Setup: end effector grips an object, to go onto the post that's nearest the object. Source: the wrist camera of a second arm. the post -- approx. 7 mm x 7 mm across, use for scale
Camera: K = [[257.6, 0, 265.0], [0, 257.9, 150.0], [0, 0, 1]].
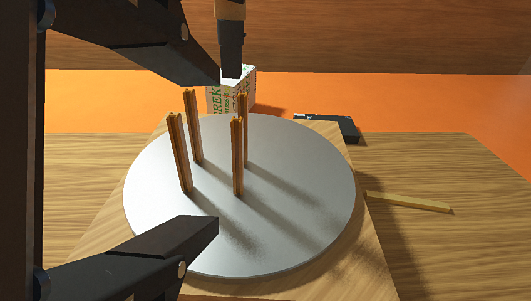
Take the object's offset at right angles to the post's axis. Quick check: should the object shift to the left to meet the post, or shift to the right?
It should shift to the right.

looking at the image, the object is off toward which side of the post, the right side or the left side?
the left side

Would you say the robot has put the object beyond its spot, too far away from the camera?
No

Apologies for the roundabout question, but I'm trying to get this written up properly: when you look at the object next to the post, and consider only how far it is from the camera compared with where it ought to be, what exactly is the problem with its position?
It's too close to the camera

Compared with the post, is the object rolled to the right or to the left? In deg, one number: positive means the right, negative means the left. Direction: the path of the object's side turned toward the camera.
-2
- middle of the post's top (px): (242, 93)
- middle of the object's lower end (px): (232, 75)
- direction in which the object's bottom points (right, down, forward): [-0.05, 0.79, 0.61]
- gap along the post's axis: 14.3 mm
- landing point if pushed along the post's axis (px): (232, 95)
